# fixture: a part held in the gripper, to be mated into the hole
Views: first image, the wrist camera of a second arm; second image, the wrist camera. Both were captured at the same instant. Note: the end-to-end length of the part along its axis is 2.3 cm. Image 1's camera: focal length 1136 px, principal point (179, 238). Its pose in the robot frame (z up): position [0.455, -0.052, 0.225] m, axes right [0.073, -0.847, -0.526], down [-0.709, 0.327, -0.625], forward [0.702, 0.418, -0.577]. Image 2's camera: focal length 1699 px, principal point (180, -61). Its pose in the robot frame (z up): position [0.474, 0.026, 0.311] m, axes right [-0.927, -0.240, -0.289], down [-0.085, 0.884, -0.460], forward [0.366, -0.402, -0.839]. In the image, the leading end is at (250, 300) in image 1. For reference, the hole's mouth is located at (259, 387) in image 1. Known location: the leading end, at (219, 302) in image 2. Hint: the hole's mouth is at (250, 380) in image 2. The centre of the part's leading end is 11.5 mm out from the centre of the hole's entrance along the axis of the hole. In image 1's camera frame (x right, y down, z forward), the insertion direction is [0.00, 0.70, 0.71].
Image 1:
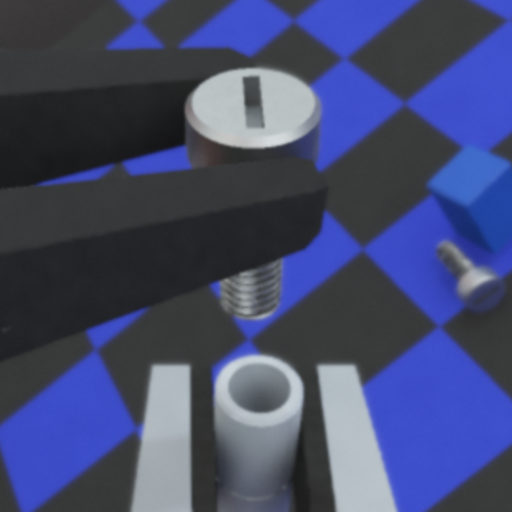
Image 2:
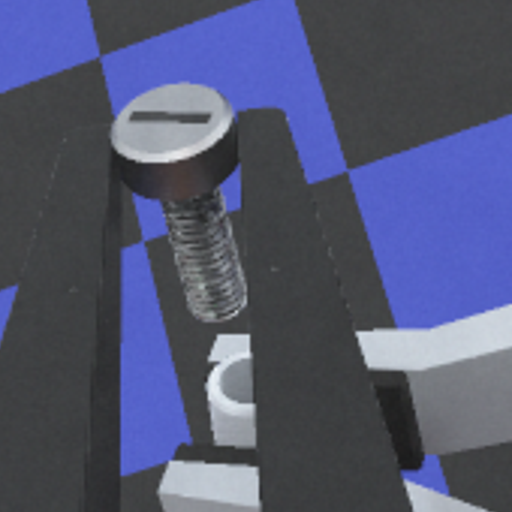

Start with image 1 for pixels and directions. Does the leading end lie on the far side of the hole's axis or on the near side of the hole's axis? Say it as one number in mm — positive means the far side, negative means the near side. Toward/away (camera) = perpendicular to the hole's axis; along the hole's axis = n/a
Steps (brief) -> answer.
Image 1: leading end at (250, 300), hole at (259, 387)
Image 2: leading end at (219, 302), hole at (250, 380)
Let g be the gap along the axis, d the offset away from image 1's camera, and s the offset to the right in image 1
s ≈ -1.5 mm
In image 1 it looks 8.2 mm out along the axis: 0.61 g + 0.79 d + 0.01 s = 8.2
In image 2 it looks -2.0 mm across the axis (right is positive): -0.9 d + 0.44 s = -2.0
Solving: g = 11.5 mm, d = 1.5 mm
Final answer: +1.5
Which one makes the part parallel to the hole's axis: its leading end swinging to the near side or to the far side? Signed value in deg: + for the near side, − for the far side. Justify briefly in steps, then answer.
If it were straight, the part would be seen about 42° from end-on
It's seen about 46° from end-on
Its rear end leans 46 - 42 = 4° to the far side, so its leading end points to the near side
Final answer: -4
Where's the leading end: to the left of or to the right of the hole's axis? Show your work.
Leading end at (250, 300), hole at (259, 387)
Gap along the axis ≈ 11.5 mm
Pushed straight in, it lands at (245, 374)
Its miss has a component of 14.8 px left
Scale that way ≈ 9.75 px/mm
Offset = 14.8 / 9.75 = 1.5 mm
Final answer: left
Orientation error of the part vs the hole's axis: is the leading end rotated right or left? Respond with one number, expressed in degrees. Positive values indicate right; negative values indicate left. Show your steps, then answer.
Leading end at (250, 300)
20 mm back along its center line: (252, 129)
If it were straight, that would be at (261, 141)
The difference has a component of 9.4 px left
At about 11.9 px/mm, that's 9.4 / 11.9 = 0.8 mm
Its rear end leans asin(0.8 / 20) = 2° that way, so its leading end points right
Final answer: +2
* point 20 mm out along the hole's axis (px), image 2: (230, 227)
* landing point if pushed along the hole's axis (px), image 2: (231, 388)
